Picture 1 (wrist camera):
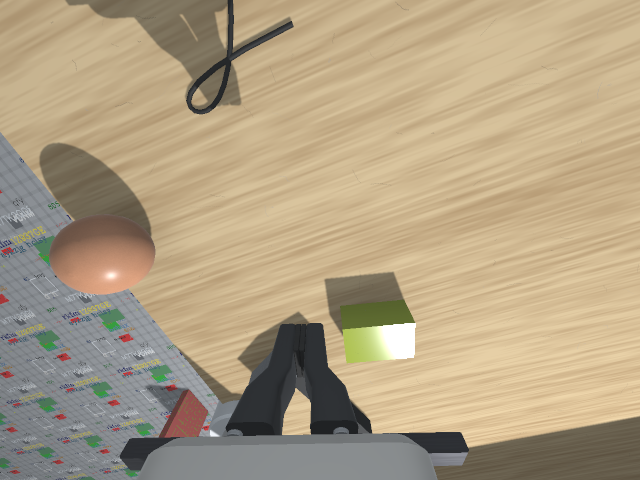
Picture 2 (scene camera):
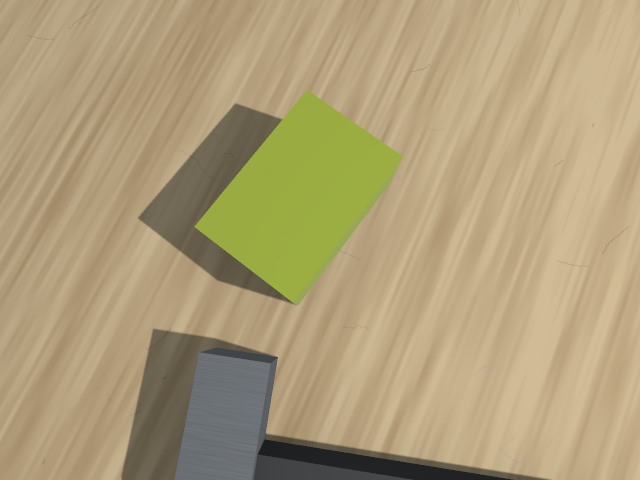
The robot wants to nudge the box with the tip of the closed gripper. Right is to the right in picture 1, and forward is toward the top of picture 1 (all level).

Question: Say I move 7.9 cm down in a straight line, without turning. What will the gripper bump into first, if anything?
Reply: Nothing
